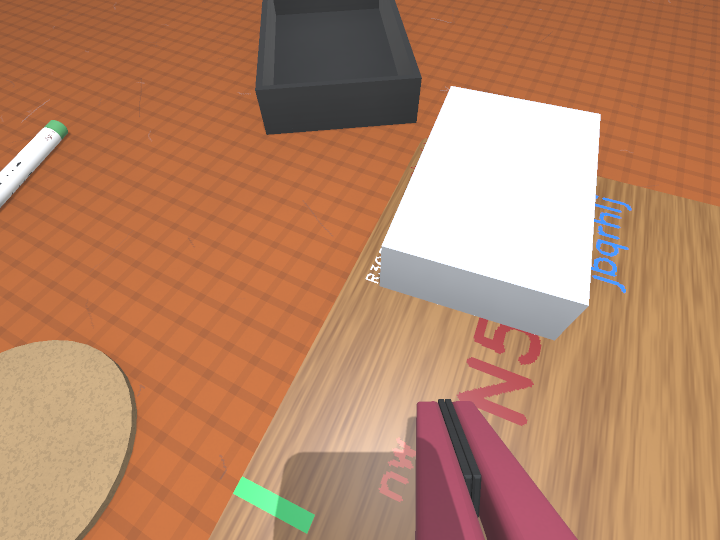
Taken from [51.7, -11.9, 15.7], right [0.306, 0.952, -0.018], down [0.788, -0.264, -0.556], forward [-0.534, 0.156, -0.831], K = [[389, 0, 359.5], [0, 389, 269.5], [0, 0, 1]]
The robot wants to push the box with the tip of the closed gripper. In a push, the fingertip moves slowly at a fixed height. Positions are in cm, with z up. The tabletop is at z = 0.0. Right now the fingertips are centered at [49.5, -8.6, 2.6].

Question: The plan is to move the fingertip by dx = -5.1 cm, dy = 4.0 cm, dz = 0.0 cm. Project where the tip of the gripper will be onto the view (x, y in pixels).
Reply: [481, 260]

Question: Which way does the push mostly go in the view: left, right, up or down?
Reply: up

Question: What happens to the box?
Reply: It slides along with almost no turn.
